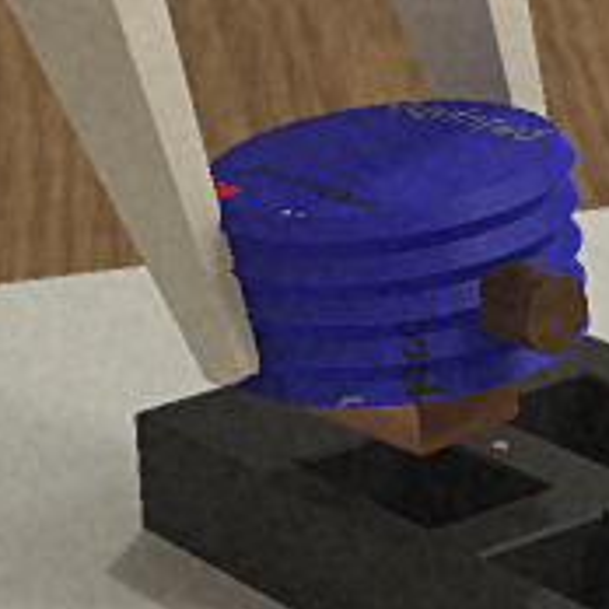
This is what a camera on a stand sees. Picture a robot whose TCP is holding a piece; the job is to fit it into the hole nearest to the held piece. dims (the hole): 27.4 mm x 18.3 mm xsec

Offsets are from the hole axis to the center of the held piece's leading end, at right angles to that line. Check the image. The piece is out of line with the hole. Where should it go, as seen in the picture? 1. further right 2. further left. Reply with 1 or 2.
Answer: 1

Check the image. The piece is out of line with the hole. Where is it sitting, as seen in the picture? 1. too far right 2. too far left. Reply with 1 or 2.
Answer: 2

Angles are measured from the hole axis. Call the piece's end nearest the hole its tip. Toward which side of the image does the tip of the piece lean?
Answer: Right

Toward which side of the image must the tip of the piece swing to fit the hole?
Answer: Left
